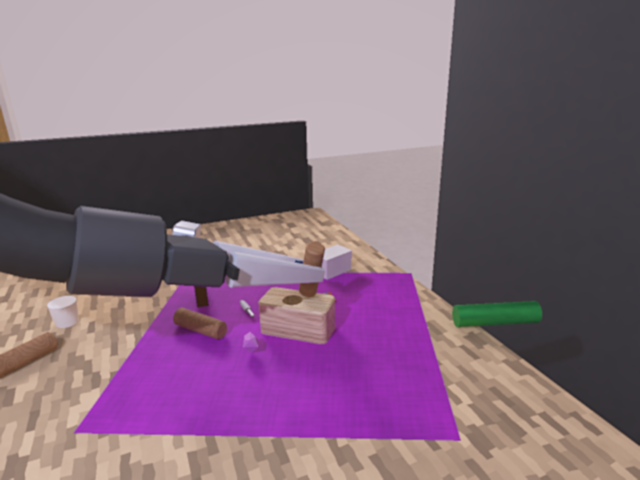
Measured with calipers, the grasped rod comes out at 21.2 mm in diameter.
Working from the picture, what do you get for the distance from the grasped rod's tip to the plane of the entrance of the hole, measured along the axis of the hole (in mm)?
4.3 mm

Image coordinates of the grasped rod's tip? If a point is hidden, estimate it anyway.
(307, 291)

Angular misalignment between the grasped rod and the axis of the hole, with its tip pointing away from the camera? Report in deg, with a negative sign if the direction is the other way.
17.3

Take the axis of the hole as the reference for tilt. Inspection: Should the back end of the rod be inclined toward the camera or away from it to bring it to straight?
The back end should be inclined 17.3° away from the camera.

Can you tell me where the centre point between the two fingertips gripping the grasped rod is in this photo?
(314, 270)

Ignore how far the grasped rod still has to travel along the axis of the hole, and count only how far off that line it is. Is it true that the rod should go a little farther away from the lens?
No

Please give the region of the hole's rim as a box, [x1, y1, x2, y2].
[282, 295, 302, 305]

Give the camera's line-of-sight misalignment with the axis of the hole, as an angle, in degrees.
60.5 degrees

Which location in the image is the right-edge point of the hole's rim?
(302, 299)

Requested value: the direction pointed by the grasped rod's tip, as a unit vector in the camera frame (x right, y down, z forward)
[-0.15, 0.77, 0.62]

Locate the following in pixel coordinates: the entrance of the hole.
(292, 300)

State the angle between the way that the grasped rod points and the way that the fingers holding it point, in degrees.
73.2 degrees

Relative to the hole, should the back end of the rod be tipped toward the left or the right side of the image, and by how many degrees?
Toward the left side, 8.4 degrees

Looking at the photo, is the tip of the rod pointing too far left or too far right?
It's pointing too far left.

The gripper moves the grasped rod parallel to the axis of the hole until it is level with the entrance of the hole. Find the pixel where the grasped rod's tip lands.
(307, 295)
